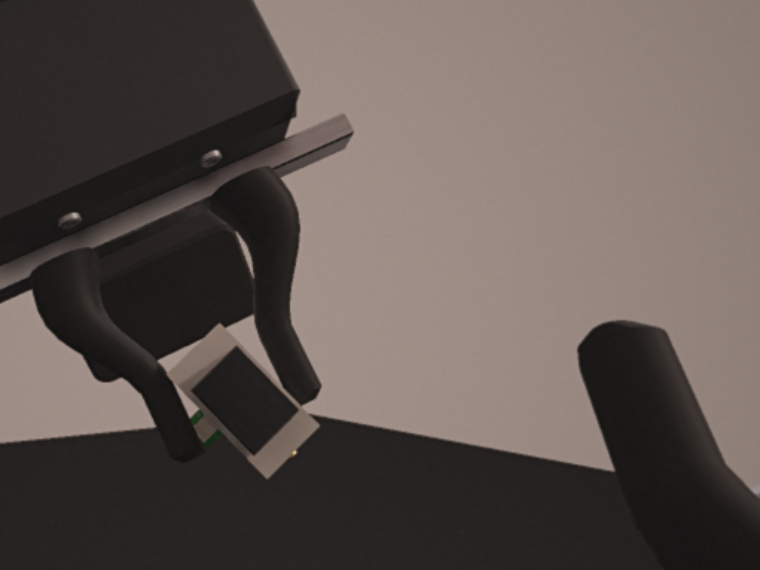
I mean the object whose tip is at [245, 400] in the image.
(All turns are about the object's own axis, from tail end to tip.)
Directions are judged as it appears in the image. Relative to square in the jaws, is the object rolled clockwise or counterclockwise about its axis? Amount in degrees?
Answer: Counterclockwise, 19°
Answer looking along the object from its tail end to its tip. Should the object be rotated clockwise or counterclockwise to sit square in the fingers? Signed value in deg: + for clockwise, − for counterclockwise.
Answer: -19
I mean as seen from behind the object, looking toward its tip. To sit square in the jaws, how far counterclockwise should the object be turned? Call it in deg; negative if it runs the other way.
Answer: 19
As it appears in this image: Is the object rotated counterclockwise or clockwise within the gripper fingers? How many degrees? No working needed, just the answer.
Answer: Counterclockwise, 19°
